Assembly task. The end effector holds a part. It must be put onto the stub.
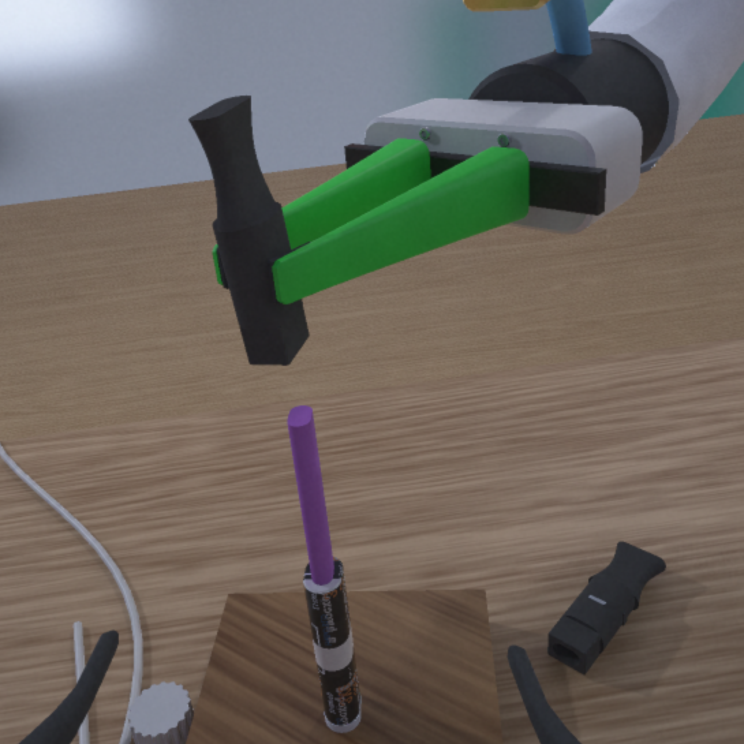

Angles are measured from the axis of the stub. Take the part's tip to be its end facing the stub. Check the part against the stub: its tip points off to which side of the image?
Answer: Right
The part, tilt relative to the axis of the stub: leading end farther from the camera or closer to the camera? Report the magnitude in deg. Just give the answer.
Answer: 1.1° farther
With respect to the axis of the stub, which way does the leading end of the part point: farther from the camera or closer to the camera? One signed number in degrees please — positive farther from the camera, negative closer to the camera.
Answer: 1.1
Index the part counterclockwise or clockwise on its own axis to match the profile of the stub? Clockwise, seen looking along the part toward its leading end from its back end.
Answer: counterclockwise
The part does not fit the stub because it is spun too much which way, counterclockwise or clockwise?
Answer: clockwise
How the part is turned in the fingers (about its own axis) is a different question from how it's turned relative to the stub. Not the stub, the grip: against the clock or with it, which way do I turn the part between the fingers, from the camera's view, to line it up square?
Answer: with
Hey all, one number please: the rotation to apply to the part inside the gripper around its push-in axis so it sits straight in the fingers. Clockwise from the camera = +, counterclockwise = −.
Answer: 22.9°
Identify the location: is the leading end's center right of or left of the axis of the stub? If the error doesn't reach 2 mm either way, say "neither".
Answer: left
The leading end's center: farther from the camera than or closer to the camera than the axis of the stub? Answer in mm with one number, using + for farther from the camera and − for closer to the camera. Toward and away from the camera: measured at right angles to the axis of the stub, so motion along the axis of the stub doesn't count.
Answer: 0.6
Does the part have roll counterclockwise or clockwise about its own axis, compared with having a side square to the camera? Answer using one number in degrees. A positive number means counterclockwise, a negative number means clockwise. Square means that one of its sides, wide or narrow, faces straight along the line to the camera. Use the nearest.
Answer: -29.2
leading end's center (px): (280, 349)
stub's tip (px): (299, 415)
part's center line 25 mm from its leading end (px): (261, 274)
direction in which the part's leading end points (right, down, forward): [0.17, 0.88, 0.45]
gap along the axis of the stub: 23.4 mm
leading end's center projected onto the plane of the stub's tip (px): (290, 416)
